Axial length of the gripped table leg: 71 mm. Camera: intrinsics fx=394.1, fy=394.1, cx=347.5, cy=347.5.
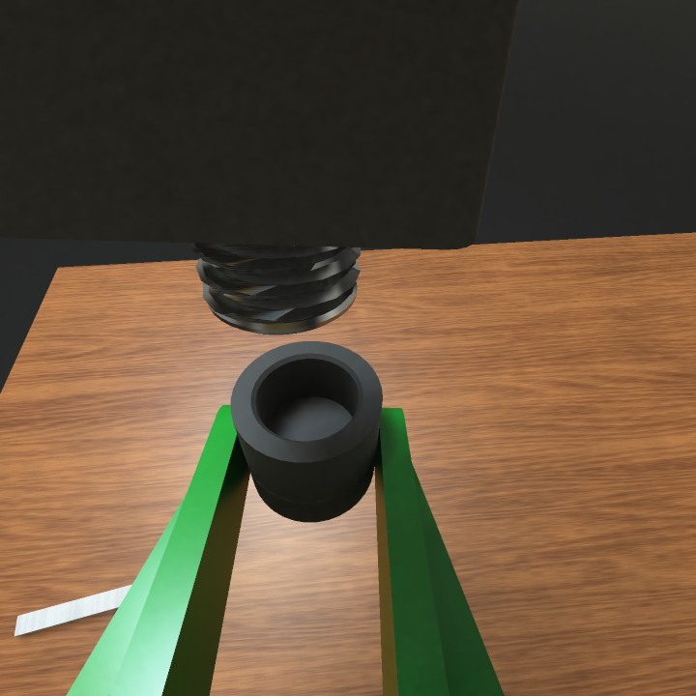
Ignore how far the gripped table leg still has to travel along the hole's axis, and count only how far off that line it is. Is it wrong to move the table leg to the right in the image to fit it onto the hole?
No
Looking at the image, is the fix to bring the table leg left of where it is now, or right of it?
The fix is to bring it right.
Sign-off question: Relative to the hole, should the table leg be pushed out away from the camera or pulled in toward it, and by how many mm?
Out away from the camera, 8 mm
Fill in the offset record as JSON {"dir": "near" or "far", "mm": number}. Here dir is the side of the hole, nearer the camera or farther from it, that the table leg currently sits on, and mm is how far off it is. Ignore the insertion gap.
{"dir": "near", "mm": 8}
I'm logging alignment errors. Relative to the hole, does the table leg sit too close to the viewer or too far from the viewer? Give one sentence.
It sits too close to the viewer.
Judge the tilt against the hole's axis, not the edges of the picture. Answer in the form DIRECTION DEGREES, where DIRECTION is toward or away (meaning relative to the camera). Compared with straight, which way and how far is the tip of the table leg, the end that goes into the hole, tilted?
toward 6
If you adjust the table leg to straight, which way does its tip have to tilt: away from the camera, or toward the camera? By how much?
Away from the camera, 6 degrees
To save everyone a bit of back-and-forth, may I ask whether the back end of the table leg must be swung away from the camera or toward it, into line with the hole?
Toward
